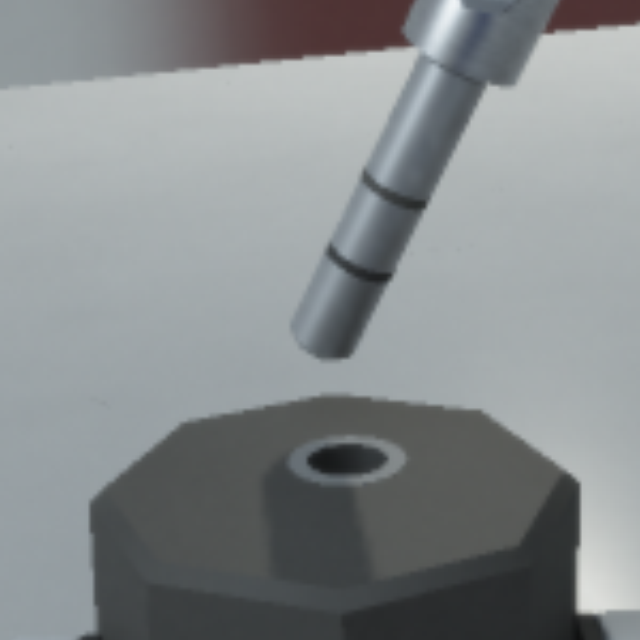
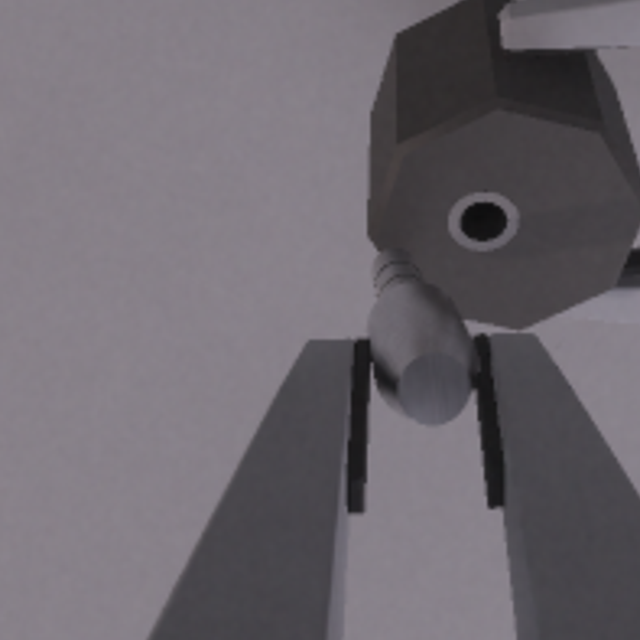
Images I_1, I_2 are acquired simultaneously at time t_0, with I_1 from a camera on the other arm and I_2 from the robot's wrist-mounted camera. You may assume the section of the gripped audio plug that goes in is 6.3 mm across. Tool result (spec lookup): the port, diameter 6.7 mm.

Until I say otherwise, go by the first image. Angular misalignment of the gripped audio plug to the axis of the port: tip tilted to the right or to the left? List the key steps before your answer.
Tip at (317, 346)
30 mm back along its center line: (460, 55)
If it were straight, that would be at (309, 16)
The difference has a component of 148.8 px to the right
At about 11.72 px/mm, that's 148.8 / 11.72 = 12.7 mm
Its back end leans asin(12.7 / 30) = 25° that way, so its tip points to the left
Answer: left
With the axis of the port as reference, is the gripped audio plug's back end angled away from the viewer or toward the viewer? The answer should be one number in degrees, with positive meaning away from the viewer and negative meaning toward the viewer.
-8
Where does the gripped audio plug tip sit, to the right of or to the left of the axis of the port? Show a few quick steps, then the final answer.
Tip at (317, 346), port at (347, 460)
Gap along the axis ≈ 5.4 mm
Pushed straight in, it lands at (319, 403)
Its miss has a component of 26.6 px to the left
Scale that way ≈ 11.53 px/mm
Offset = 26.6 / 11.53 = 2.3 mm
Answer: left
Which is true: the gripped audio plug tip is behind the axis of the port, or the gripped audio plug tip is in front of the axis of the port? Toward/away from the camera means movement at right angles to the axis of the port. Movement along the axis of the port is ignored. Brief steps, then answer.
The first image: tip at (317, 346), port at (347, 460)
The second image: tip at (393, 270), port at (483, 221)
Let g be the gap along the axis, d the offset away from the first image's camera, and s the offset to the right in the first image
s ≈ -2.3 mm
In the first image it looks 10.1 mm out along the axis: 0.92 g + 0.4 d = 10.1
In the second image it looks -12.7 mm across the axis (right is positive): -1.0 d = -12.7
Solving: g = 5.5 mm, d = 12.7 mm
Answer: behind
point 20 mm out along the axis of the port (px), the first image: (342, 228)
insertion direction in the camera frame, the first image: [0.01, 0.98, 0.22]
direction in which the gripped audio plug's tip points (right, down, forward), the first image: [-0.42, 0.86, 0.29]
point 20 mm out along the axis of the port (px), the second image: (493, 319)
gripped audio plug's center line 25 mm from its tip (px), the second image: (410, 318)
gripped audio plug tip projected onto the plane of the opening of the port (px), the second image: (393, 244)
